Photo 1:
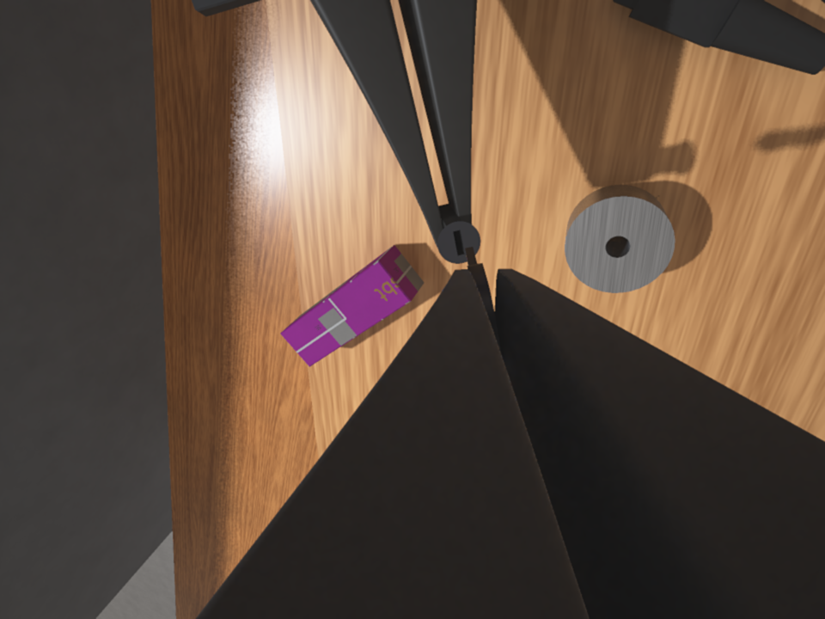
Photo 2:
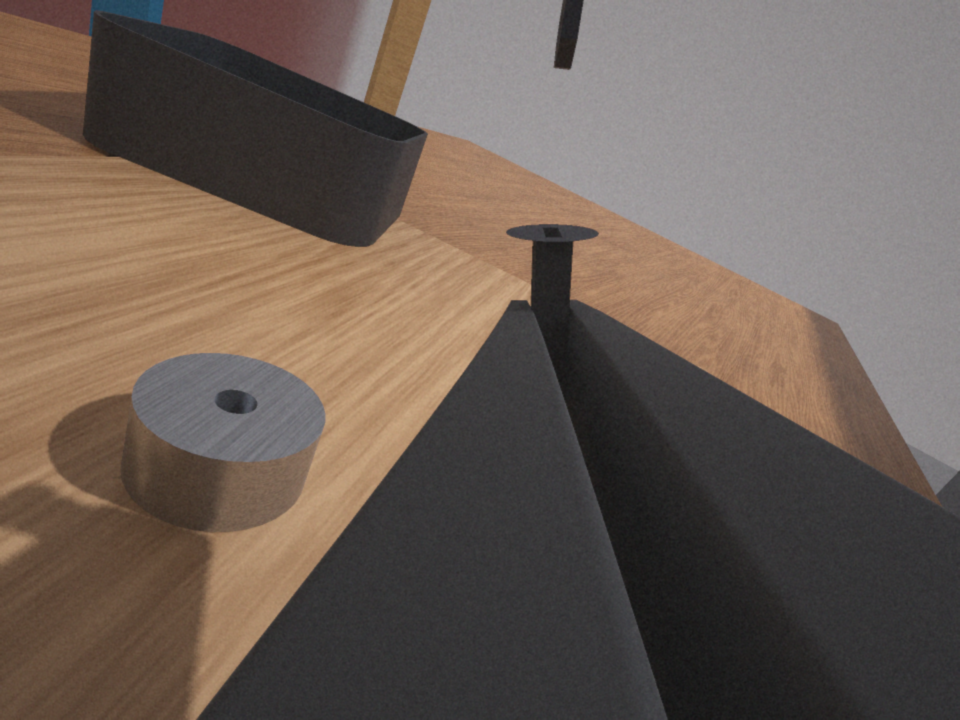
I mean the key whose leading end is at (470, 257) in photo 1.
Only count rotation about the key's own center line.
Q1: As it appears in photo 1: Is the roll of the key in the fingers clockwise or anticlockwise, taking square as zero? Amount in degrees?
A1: 11 deg anticlockwise
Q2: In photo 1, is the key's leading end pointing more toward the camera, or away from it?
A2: Away
